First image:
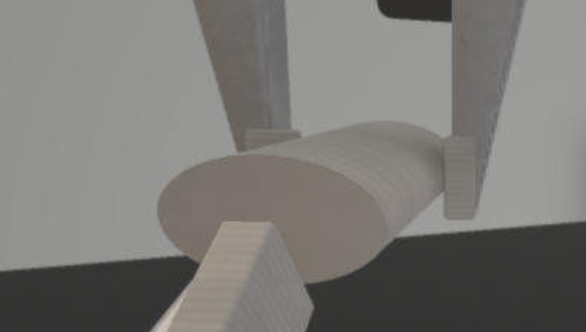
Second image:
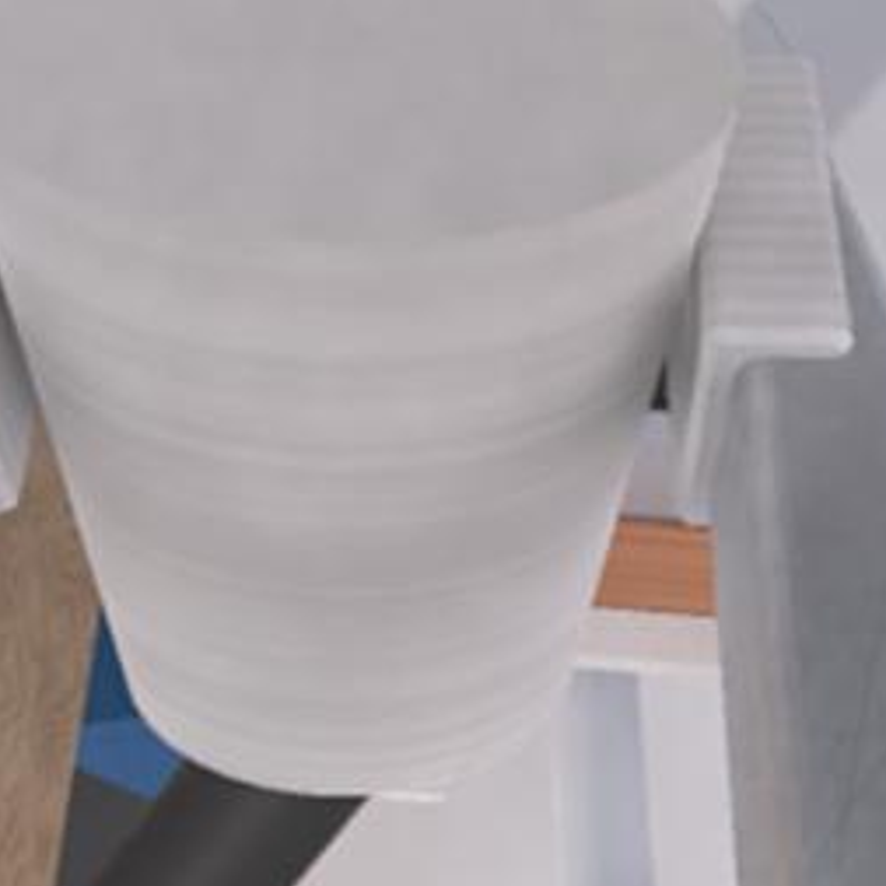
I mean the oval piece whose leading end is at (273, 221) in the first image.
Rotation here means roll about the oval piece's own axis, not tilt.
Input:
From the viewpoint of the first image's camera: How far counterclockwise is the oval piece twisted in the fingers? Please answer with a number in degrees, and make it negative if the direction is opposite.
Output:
-2

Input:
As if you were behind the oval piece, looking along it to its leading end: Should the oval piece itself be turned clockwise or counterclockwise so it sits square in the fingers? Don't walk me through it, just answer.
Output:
Clockwise
